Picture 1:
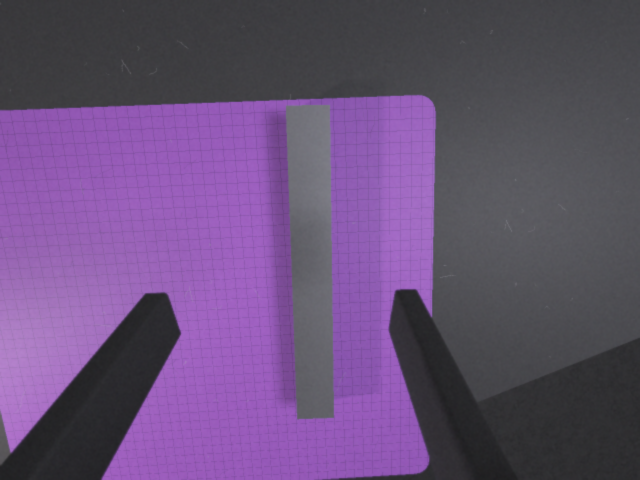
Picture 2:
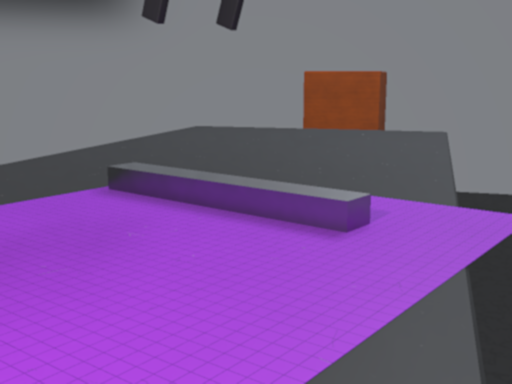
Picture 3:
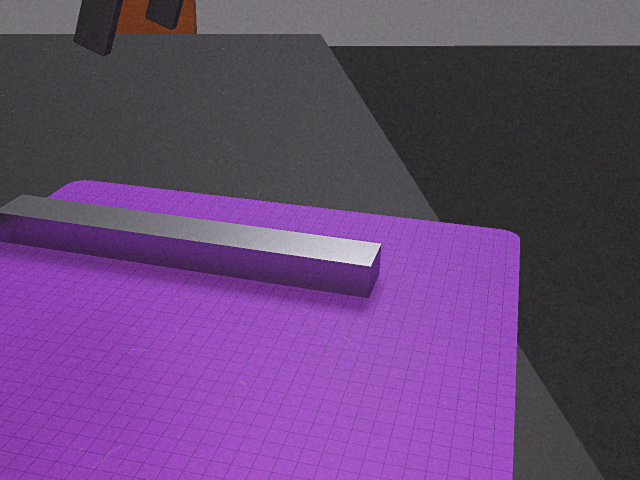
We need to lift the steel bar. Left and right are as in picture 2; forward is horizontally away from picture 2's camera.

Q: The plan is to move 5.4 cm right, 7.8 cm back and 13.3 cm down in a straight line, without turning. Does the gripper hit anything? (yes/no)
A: yes
